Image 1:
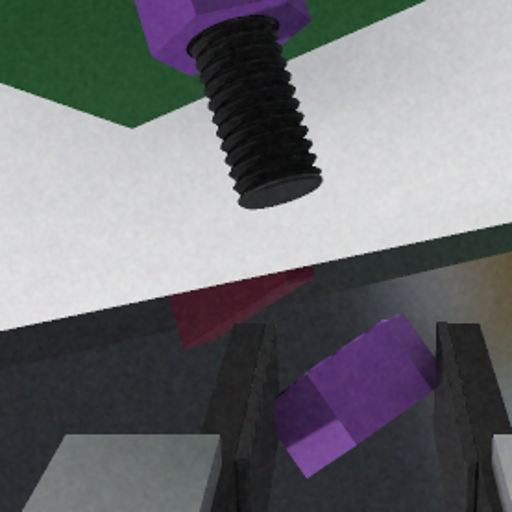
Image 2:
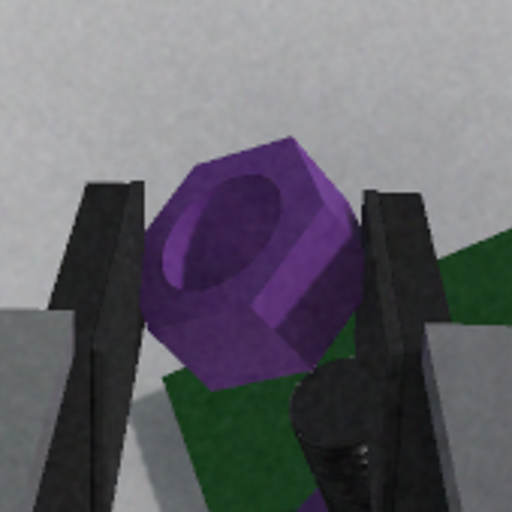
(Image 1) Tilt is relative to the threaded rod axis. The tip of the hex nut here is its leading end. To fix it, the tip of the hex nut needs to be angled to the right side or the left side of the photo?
It needs to be angled to the right side.

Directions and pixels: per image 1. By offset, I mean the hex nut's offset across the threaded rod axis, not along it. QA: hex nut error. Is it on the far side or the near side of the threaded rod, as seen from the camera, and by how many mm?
Near side, 5.8 mm

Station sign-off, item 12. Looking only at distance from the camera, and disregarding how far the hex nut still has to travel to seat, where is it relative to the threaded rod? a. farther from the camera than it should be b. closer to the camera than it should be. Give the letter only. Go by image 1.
b
